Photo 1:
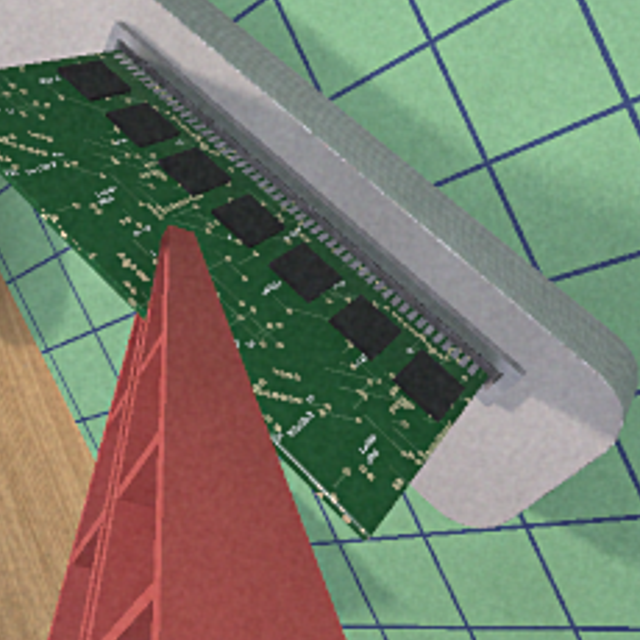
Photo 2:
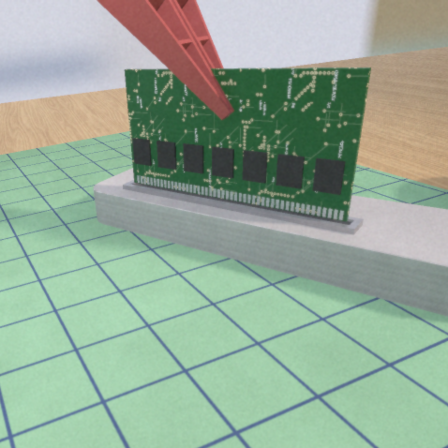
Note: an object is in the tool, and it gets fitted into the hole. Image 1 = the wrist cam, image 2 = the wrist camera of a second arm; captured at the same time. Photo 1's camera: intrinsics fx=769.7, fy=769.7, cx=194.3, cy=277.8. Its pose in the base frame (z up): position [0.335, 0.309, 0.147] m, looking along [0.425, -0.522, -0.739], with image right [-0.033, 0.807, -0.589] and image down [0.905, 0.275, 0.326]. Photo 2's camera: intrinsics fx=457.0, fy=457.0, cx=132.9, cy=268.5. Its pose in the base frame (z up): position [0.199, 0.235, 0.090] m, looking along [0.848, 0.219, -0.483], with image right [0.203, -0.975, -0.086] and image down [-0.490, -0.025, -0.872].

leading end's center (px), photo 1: (287, 201)
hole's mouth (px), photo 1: (287, 200)
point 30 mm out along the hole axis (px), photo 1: (198, 245)
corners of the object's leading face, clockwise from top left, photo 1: (128, 56), (478, 365), (472, 370), (126, 63)
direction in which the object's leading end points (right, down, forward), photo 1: [0.59, -0.32, 0.74]
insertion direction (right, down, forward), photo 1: [0.59, -0.33, 0.74]
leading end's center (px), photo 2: (225, 198)
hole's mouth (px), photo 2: (225, 199)
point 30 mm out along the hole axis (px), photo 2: (226, 126)
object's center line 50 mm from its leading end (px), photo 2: (226, 70)
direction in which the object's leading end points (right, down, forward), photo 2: [0.08, 0.87, 0.48]
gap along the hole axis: 0.2 mm
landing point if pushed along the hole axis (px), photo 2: (225, 199)
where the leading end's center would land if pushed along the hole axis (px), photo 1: (287, 201)
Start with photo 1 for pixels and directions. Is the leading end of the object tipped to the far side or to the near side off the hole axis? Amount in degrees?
0.0°
